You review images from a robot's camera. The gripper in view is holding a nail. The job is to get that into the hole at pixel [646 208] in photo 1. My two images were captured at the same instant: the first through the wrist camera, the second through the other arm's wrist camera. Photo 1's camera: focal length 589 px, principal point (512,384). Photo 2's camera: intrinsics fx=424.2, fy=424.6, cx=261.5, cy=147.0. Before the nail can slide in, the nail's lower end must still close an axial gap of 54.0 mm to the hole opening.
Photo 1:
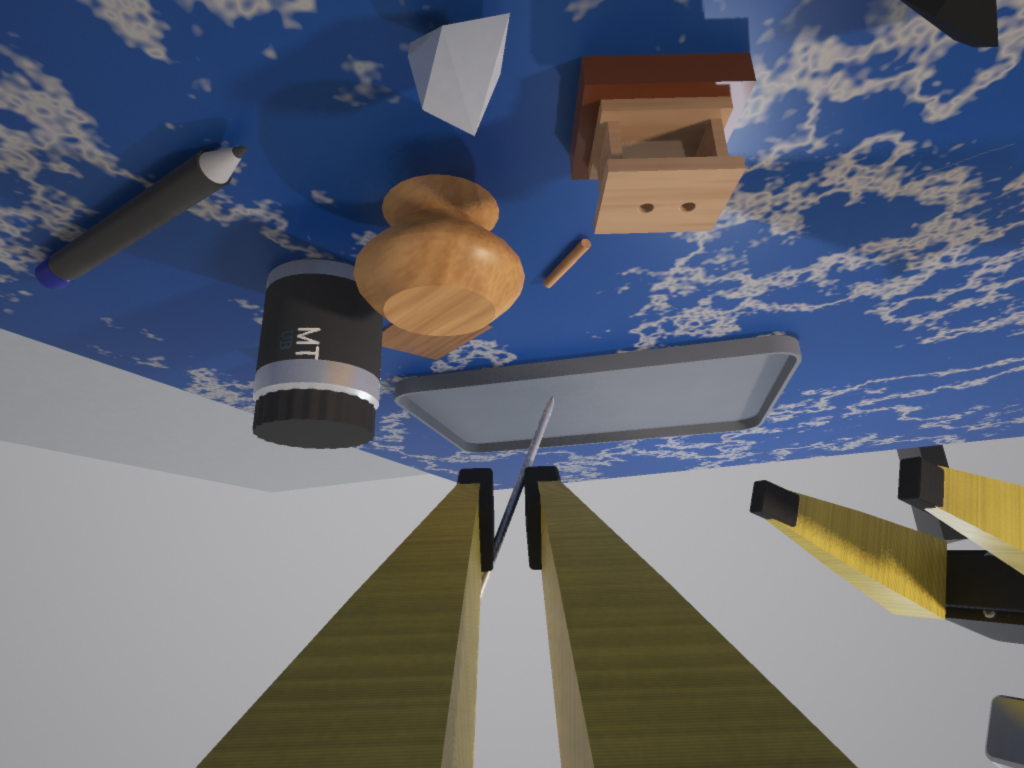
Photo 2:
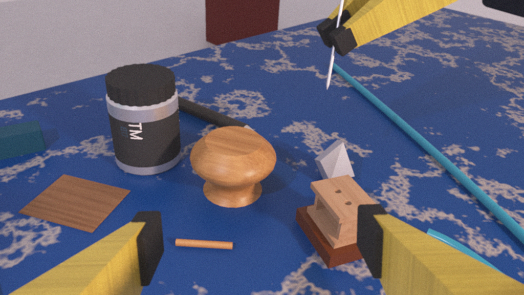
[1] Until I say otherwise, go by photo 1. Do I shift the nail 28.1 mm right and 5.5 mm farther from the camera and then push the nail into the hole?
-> Not yet. Tilt the nail's back end 18 degrees right and 20 degrees farther from the camera, pivoting on its leading end. Then make that move, and guide it straight in.
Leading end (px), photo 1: (553,395)
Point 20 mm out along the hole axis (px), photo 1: (654,271)
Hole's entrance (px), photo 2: (337,190)
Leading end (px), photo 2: (326,89)
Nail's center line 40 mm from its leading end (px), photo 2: (338,20)
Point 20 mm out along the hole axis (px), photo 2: (343,163)
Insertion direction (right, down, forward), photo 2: [-0.05, 0.84, 0.54]
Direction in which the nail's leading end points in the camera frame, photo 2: [-0.16, 0.98, 0.11]
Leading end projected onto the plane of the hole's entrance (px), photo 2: (315,164)
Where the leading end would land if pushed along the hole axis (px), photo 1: (542,210)

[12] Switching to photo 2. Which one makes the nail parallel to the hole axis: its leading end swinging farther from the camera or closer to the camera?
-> Farther
